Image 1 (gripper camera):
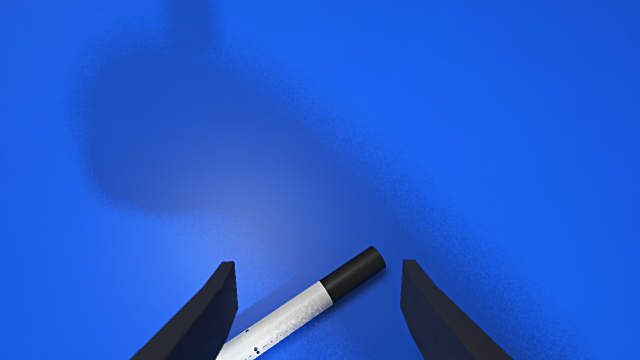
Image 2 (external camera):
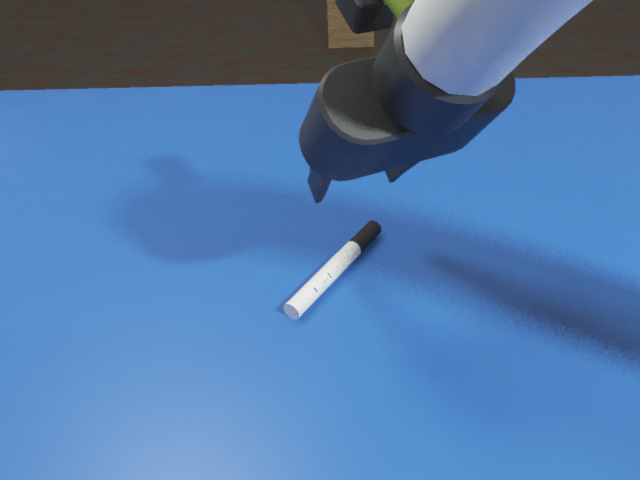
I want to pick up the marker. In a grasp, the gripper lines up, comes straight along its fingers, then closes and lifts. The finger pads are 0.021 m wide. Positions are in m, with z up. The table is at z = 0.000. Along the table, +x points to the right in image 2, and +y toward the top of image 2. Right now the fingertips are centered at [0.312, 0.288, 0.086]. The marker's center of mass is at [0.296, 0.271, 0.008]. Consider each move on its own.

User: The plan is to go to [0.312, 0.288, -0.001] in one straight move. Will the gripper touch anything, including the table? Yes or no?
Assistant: Yes

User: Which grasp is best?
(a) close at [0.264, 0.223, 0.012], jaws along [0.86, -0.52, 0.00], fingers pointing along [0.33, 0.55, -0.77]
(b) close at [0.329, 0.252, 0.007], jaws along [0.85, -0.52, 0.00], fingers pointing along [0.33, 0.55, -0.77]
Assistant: (a)

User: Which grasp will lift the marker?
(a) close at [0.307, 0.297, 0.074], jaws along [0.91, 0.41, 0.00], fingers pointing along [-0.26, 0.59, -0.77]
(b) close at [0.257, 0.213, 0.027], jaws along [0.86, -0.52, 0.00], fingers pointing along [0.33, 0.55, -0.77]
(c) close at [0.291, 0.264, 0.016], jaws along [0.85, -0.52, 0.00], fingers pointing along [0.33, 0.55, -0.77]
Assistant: (c)

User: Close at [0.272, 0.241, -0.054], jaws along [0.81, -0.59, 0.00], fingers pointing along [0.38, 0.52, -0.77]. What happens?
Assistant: A finger hits the table on the way in.
